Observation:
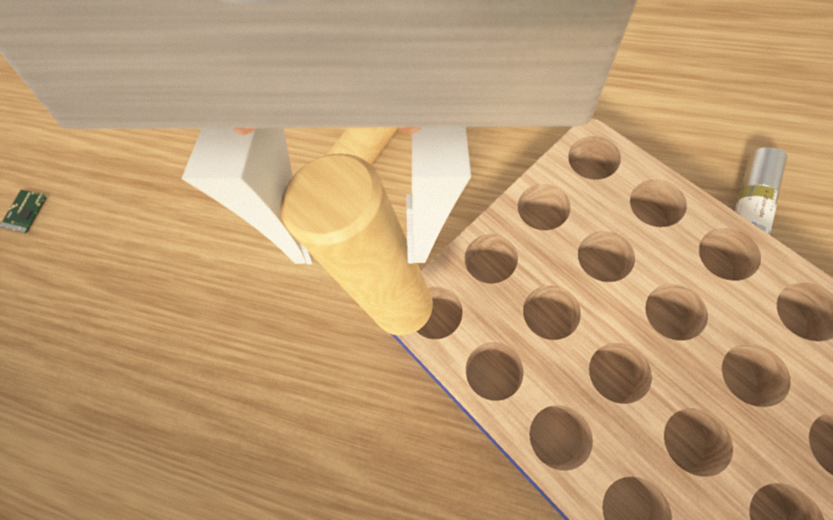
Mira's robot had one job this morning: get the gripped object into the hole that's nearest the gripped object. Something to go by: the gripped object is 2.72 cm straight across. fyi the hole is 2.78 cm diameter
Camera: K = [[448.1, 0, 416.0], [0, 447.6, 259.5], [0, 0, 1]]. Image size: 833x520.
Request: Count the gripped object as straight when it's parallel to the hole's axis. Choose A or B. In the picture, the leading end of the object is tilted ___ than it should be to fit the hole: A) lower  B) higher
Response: A
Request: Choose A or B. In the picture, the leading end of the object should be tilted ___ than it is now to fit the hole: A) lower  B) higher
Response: B
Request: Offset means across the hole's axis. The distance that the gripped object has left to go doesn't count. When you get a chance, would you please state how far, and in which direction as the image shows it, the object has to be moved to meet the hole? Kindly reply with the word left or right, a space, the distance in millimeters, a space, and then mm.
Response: right 11.7 mm
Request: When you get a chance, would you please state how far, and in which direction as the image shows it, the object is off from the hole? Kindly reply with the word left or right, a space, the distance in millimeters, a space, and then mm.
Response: left 11.7 mm
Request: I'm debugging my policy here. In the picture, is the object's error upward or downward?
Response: Downward
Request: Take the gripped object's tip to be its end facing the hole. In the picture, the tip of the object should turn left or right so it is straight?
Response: left
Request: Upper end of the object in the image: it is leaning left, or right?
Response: left
